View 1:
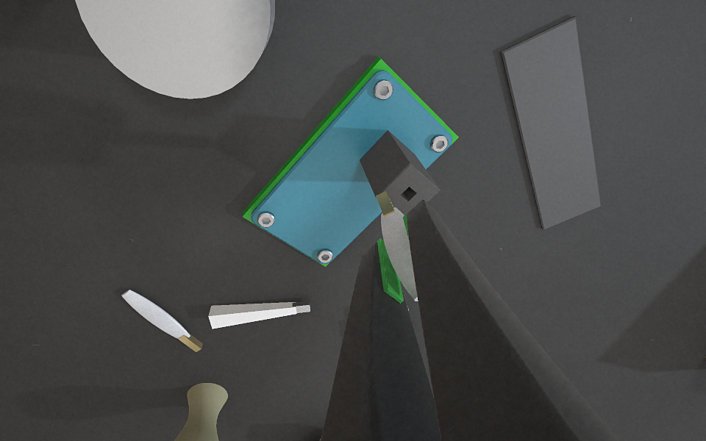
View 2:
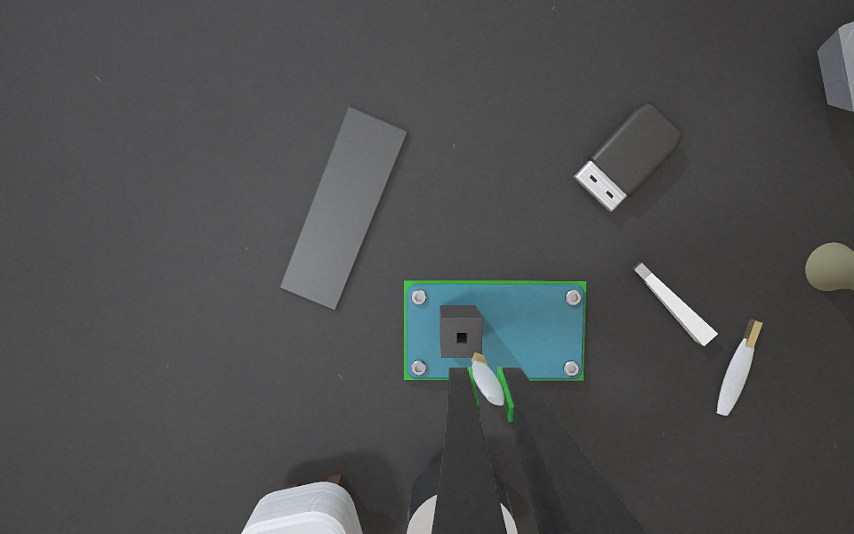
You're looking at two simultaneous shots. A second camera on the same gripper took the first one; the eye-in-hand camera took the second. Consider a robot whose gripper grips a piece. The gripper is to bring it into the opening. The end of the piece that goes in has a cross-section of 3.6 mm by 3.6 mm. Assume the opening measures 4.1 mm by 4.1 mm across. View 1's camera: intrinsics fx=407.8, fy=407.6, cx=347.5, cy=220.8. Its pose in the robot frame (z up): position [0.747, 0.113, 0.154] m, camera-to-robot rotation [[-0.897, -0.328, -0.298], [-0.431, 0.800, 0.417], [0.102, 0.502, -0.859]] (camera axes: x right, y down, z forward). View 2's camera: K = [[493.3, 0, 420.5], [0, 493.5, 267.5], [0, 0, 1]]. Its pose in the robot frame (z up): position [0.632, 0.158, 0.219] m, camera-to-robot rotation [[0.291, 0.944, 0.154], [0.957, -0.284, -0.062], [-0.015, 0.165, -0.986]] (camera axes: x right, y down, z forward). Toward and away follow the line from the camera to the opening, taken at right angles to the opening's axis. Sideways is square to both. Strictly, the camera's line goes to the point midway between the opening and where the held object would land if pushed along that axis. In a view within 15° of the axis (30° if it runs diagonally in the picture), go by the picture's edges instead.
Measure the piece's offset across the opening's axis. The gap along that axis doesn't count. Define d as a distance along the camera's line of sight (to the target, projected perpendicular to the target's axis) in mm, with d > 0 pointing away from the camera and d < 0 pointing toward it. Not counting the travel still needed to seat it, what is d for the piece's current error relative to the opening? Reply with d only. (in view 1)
-4.8

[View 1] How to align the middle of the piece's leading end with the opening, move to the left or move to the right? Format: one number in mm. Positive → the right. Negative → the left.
+8.0

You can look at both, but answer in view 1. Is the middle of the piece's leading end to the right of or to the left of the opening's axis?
left

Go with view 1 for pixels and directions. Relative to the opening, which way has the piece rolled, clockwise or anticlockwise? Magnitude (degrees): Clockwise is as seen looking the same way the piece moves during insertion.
clockwise, 21.5°

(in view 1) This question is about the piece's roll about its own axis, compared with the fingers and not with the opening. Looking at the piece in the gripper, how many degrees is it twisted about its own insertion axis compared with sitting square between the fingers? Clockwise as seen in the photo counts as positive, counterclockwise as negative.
21.5°

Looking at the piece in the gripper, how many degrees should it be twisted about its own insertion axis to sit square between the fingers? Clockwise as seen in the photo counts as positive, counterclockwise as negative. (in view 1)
-21.5°
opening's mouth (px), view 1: (408, 194)
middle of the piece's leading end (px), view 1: (382, 197)
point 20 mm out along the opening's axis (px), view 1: (427, 227)
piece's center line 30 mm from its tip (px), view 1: (406, 253)
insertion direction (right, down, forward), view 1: [-0.16, -0.54, 0.82]
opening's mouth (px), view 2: (462, 338)
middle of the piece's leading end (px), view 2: (477, 357)
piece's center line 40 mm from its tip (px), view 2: (492, 393)
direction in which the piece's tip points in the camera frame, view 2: [0.00, -0.09, 1.00]
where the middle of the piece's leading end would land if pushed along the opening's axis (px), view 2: (477, 356)
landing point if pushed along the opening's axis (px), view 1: (381, 194)
